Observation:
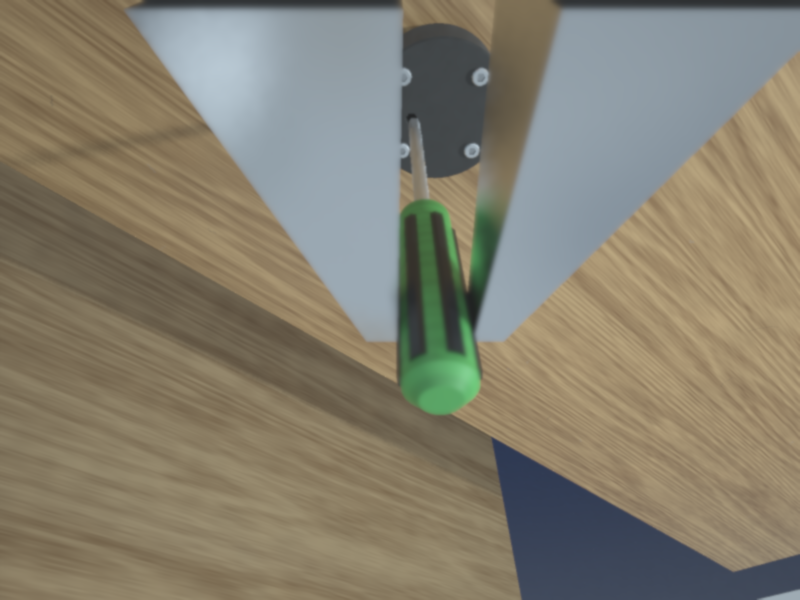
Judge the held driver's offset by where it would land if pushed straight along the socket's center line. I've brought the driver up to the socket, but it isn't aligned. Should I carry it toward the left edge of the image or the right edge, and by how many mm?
The left edge, 0.9 mm

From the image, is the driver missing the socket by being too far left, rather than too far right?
No

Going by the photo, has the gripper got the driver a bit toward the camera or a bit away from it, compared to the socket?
A bit toward the camera, 4.0 mm.
